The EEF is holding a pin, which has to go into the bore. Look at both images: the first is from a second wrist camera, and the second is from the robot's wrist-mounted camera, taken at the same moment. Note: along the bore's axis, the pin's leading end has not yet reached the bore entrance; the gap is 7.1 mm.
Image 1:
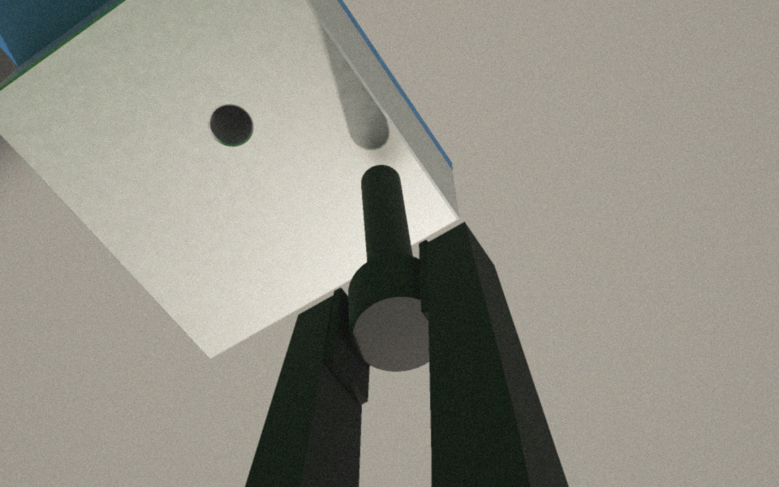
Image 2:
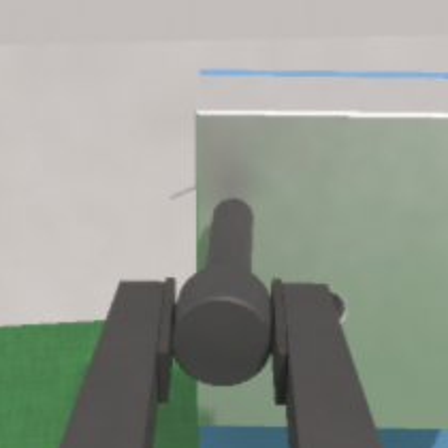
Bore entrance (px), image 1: (230, 125)
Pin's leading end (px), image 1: (380, 182)
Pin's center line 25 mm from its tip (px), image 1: (388, 243)
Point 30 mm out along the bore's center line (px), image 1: (205, 187)
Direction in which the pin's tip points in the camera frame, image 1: [-0.06, -0.51, 0.86]
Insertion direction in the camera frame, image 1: [0.00, -0.49, 0.87]
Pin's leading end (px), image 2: (233, 217)
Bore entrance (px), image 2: (325, 310)
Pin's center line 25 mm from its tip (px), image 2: (228, 267)
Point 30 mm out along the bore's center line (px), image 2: (339, 387)
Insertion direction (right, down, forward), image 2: [0.01, -0.45, 0.89]
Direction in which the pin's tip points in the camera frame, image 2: [0.05, -0.40, 0.91]
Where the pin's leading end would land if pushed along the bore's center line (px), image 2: (232, 204)
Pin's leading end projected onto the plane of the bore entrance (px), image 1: (381, 168)

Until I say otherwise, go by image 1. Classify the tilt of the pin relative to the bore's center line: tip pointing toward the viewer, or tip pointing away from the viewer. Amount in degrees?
1° toward

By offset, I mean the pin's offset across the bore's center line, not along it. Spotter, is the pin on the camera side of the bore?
No

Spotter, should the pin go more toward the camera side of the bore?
Yes

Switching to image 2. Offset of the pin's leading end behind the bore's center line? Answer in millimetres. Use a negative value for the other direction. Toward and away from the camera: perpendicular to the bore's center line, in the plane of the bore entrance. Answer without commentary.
-28.5
